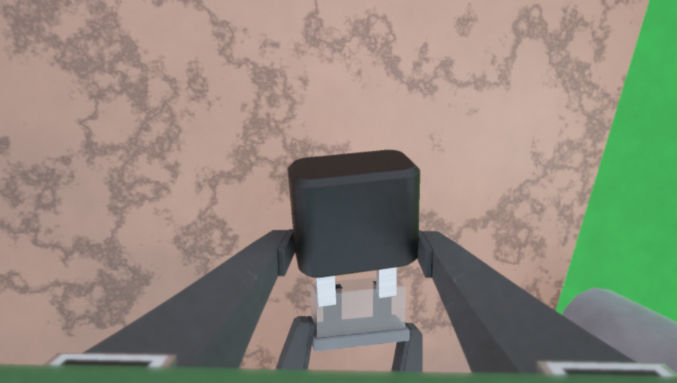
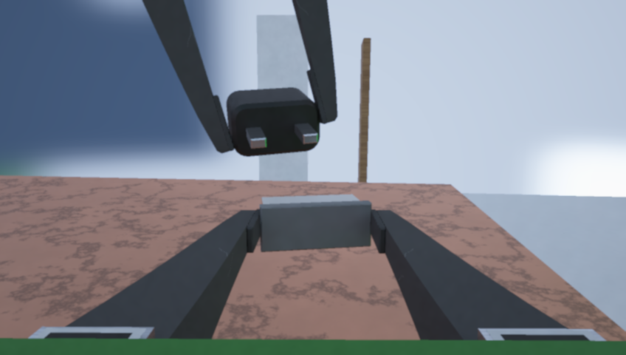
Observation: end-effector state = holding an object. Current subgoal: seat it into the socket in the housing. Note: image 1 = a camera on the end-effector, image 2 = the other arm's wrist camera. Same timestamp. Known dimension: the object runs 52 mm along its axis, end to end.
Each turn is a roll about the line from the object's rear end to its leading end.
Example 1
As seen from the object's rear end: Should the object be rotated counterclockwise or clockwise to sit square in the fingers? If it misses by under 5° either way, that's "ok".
clockwise
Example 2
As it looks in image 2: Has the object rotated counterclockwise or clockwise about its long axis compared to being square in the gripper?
clockwise
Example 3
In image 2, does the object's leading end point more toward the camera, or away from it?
toward
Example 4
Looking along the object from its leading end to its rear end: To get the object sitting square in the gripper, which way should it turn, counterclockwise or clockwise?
counterclockwise
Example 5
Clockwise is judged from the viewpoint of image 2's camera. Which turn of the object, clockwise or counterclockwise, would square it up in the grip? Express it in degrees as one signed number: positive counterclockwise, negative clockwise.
+12
